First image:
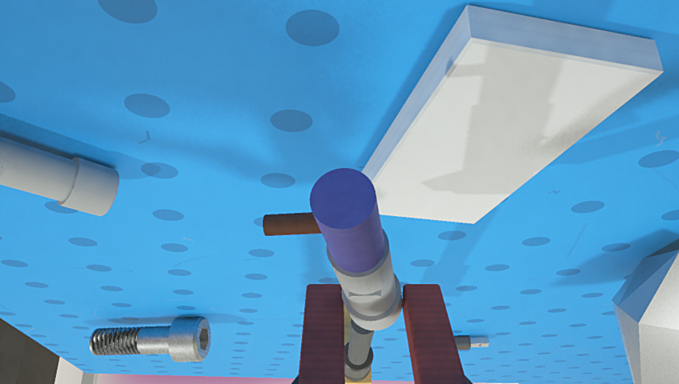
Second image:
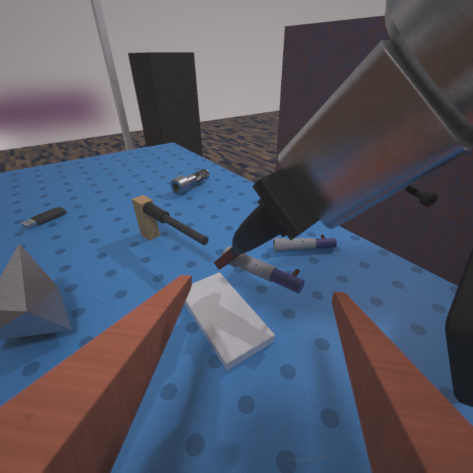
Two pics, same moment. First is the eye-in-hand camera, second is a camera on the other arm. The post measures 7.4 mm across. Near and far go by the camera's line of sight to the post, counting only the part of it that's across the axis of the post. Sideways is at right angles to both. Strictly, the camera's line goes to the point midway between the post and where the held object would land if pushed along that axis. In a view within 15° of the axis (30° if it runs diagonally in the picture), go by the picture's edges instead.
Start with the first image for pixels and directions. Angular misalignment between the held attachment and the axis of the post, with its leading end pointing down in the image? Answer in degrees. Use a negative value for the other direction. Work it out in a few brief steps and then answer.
Leading end at [374, 302]
50 mm back along its center line: [352, 230]
If it were straight, that would be at [391, 228]
The difference has a component of 0.6 px down in the image
At about 5.66 px/mm, that's 0.6 / 5.66 = 0.1 mm
Its tail end leans asin(0.1 / 50) = 0° that way
So: 0
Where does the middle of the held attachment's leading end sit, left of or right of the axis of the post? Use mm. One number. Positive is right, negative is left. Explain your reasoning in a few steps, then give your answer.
Leading end at [374, 302], post at [363, 321]
Gap along the axis ≈ 27.7 mm
Pushed straight on, it lands at [369, 326]
Its miss has a component of 5.6 px right
Scale that way ≈ 3.47 px/mm
Offset = 5.6 / 3.47 = 1.6 mm
So: 1.6
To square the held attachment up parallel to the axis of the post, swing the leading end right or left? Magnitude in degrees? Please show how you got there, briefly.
Leading end at [374, 302]
50 mm back along its center line: [352, 230]
If it were straight, that would be at [391, 228]
The difference has a component of 39.1 px left
At about 6.06 px/mm, that's 39.1 / 6.06 = 6.5 mm
Its tail end leans asin(6.5 / 50) = 7° that way, so its leading end points right
So: Left, 7°
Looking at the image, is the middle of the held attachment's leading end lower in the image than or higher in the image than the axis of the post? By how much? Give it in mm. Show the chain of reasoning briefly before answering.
Leading end at [374, 302], post at [363, 321]
Gap along the axis ≈ 27.7 mm
Pushed straight on, it lands at [369, 326]
Its miss has a component of 4.8 px down in the image
Scale that way ≈ 3.48 px/mm
Offset = 4.8 / 3.48 = 1.4 mm
So: Lower, 1.4 mm
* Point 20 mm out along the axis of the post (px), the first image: [366, 304]
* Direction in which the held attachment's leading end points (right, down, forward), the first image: [0.13, 0.42, 0.90]
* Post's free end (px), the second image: [205, 241]
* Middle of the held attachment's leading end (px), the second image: [226, 254]
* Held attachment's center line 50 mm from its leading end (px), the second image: [283, 279]
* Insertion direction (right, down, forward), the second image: [-0.73, -0.38, 0.57]
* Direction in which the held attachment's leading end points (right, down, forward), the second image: [-0.81, -0.32, 0.49]
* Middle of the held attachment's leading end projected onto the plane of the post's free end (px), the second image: [203, 240]
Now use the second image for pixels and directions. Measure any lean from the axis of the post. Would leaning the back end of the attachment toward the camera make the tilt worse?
No
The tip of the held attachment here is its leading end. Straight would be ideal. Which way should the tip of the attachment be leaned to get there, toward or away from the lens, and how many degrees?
Away from the lens, 5°
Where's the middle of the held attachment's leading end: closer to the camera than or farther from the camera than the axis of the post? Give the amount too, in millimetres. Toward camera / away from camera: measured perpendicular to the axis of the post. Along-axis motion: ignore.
Closer, 2.1 mm
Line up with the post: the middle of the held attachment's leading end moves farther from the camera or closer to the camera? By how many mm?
Farther, 2.1 mm
